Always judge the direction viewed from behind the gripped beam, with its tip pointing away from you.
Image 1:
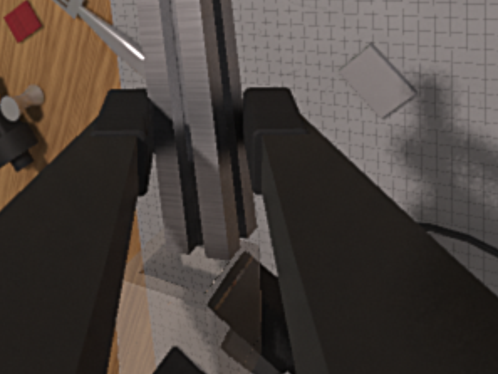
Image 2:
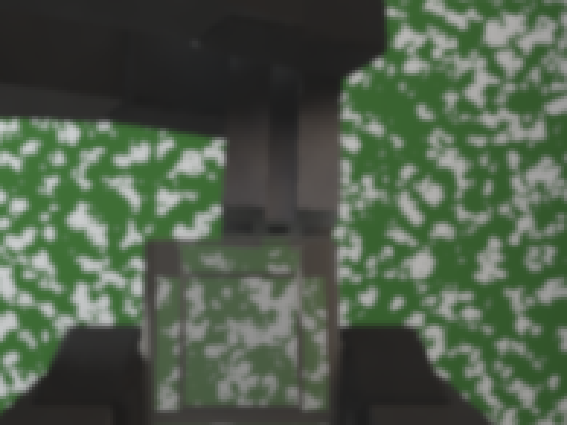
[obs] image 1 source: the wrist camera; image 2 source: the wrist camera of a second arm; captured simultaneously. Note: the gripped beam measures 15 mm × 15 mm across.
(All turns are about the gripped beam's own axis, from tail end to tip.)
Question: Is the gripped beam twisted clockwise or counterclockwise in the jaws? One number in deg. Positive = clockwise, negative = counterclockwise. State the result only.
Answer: 28
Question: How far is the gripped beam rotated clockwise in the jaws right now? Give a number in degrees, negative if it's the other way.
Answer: 28
